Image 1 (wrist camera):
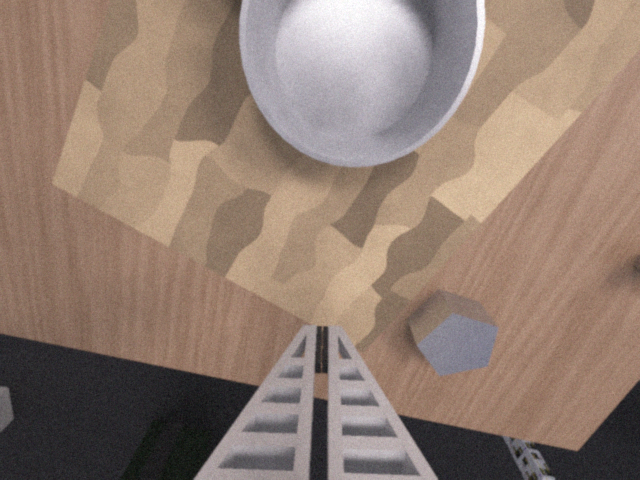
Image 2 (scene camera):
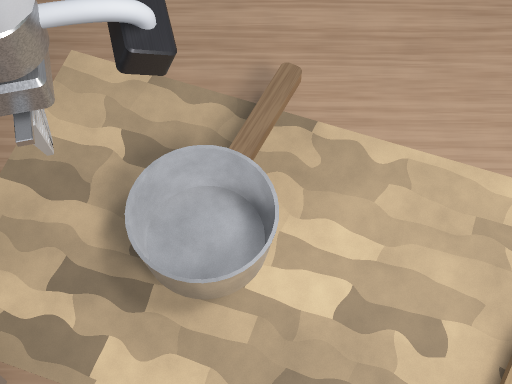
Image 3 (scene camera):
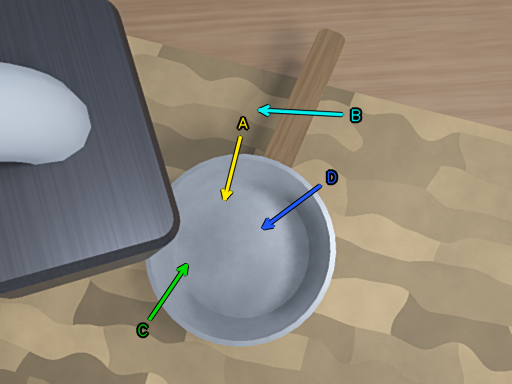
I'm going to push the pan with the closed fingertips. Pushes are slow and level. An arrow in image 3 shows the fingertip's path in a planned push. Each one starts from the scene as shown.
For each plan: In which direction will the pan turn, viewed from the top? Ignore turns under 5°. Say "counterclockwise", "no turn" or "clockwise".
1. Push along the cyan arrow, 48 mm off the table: counterclockwise
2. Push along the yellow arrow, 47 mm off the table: counterclockwise
